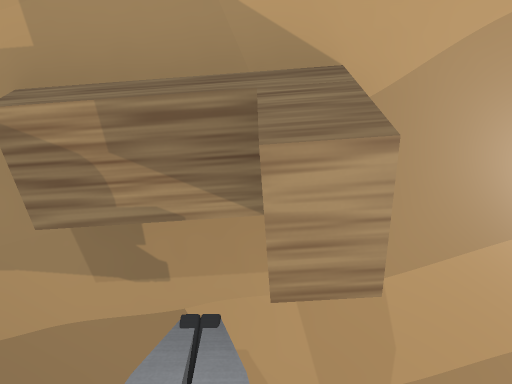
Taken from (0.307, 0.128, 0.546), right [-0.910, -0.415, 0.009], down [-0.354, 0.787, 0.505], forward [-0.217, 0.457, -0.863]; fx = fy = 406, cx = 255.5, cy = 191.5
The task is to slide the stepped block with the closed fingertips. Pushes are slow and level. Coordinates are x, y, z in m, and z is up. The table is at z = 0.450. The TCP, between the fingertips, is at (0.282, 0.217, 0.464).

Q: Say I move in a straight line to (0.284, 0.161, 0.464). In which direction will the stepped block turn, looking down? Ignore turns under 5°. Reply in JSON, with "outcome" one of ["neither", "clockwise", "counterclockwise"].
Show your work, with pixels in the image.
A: The push goes from (201, 322) to (281, 161).
In the image, it goes mostly up.
The center of mass is at (225, 161).
The push's line passes right of the center of mass.
Pushing up, right of the center of mass, turns it counterclockwise.
Answer: {"outcome": "counterclockwise"}
